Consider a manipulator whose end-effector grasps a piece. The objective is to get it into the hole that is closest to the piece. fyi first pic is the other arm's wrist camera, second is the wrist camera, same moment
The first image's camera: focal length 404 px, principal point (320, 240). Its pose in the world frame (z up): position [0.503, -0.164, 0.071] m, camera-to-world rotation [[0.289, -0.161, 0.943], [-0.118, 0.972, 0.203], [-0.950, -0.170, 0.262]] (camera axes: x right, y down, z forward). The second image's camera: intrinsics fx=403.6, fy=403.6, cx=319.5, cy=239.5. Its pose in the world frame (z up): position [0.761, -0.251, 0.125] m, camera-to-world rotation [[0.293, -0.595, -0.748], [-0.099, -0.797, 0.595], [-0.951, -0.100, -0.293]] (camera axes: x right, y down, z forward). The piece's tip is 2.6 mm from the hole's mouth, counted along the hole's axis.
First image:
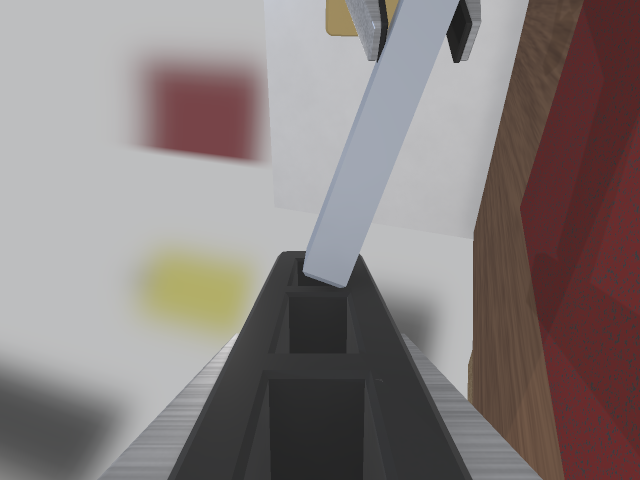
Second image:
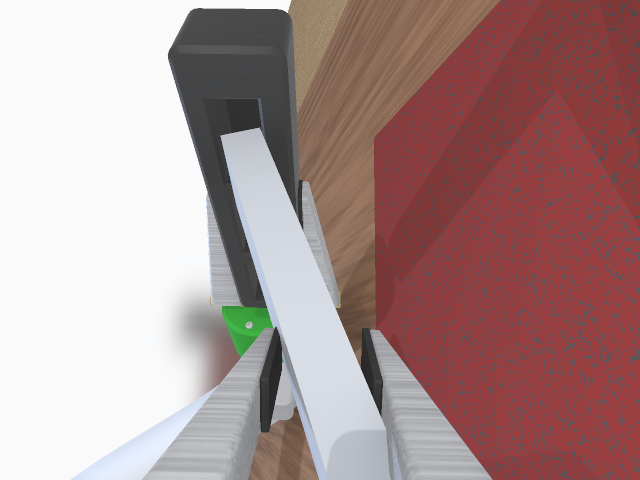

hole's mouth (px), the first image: (318, 270)
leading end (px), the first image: (322, 268)
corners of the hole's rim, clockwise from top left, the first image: (297, 258), (339, 258), (345, 284), (290, 284)
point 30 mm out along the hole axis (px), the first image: (318, 193)
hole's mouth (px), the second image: (240, 147)
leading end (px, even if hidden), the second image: (246, 167)
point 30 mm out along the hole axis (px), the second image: (228, 200)
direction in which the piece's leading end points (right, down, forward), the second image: [-0.33, -0.74, 0.58]
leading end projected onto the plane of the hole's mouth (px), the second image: (247, 163)
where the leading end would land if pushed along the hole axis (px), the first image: (322, 275)
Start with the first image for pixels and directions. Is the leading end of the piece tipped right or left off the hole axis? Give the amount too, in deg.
left, 20°
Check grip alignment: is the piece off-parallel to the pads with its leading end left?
yes
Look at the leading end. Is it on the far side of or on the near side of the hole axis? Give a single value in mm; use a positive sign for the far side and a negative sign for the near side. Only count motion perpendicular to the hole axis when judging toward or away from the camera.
-8.5
